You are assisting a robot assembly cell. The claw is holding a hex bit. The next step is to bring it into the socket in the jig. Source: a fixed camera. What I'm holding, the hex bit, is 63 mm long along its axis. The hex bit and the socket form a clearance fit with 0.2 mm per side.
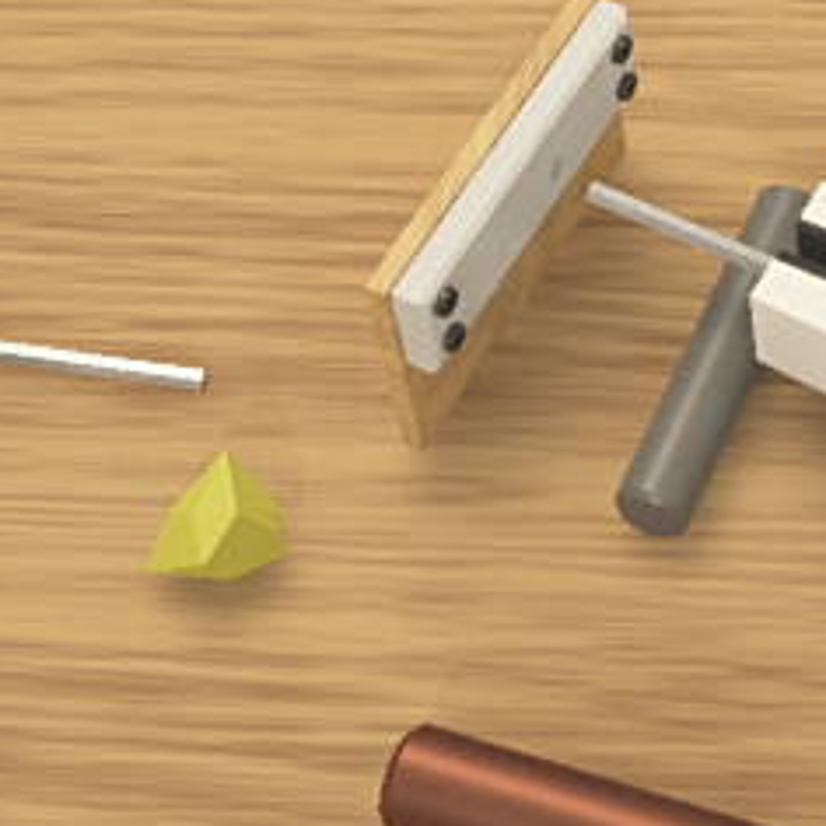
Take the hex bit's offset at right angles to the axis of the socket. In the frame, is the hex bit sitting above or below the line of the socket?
Below
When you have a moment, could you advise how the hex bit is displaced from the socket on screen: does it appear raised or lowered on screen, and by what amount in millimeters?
Lowered, 1.6 mm
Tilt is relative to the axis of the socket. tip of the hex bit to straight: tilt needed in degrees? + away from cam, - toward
+15°
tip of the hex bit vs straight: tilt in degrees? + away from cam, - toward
-15°
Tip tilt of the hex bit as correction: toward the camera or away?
As correction, the tip should be tilted 15° away from the camera.
